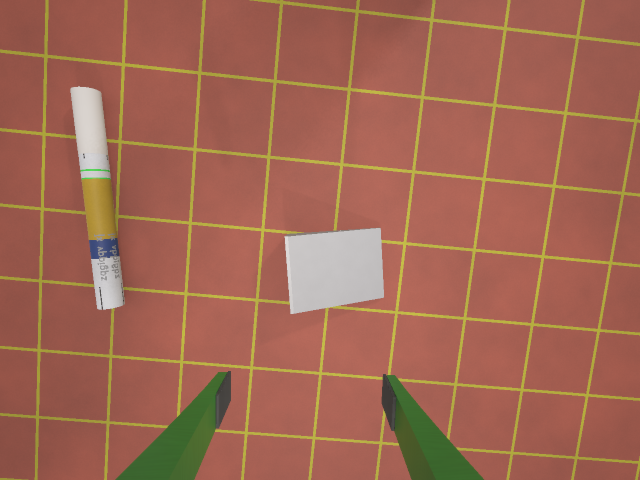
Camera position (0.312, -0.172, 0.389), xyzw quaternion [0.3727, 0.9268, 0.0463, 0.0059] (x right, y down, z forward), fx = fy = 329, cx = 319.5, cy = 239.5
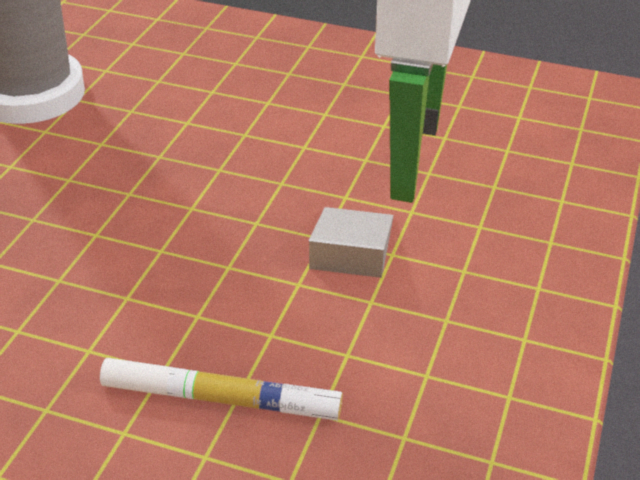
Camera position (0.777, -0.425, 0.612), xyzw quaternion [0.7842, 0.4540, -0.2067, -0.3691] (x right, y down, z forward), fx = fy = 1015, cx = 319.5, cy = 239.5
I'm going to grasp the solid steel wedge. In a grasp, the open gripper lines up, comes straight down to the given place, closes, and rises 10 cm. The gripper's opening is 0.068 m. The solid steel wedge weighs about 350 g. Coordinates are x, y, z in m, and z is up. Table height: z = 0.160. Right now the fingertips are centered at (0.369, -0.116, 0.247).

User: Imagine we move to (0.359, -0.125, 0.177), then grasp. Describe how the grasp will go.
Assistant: It slips out of the fingers as they lift.

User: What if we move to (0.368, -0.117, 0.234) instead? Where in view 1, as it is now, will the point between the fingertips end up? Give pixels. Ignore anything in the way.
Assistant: (308, 370)

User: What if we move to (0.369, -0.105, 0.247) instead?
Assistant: (324, 403)
